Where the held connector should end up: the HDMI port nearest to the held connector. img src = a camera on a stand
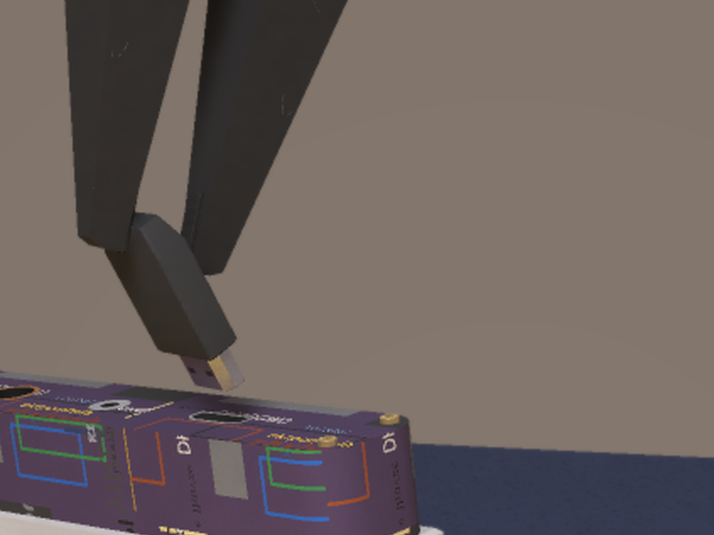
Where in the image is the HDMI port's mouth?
[218, 418]
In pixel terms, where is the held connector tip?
[217, 382]
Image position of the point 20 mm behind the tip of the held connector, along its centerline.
[173, 300]
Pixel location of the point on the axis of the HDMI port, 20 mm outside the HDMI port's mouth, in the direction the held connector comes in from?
[206, 322]
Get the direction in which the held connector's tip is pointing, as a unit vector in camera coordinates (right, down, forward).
[0.36, 0.75, 0.55]
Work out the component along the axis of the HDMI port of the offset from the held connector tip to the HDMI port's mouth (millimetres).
8.6
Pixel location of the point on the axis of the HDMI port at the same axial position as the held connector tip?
[213, 377]
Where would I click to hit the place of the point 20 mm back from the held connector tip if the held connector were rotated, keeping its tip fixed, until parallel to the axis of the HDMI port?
[204, 284]
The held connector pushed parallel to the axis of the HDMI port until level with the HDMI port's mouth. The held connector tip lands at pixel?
[222, 423]
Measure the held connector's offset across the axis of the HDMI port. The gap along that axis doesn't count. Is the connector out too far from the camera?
No
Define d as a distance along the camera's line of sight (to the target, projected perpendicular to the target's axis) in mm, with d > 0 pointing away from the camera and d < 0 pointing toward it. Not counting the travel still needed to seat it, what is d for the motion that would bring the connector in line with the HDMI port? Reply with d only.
5.5
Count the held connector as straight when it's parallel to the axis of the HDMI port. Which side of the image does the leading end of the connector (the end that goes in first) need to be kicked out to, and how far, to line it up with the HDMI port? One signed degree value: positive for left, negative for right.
19°
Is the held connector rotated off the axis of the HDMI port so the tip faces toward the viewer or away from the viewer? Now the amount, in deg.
14° away
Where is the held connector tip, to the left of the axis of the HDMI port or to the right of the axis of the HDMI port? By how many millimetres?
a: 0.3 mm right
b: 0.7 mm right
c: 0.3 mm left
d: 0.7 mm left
b
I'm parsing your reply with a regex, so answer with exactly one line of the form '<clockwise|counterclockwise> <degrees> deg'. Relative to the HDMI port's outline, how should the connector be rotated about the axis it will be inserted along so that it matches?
counterclockwise 9 deg
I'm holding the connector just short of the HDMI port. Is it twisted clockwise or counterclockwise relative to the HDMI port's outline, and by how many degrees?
Clockwise, 9 degrees.
